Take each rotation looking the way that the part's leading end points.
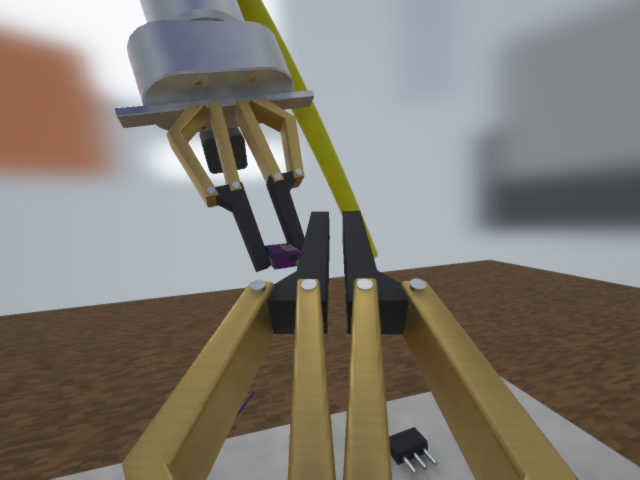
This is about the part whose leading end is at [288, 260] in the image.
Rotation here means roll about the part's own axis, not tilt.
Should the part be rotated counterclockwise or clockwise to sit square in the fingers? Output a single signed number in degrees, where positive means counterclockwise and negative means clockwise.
-11

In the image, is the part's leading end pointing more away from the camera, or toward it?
toward

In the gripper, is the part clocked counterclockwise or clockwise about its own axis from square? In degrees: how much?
counterclockwise, 11°
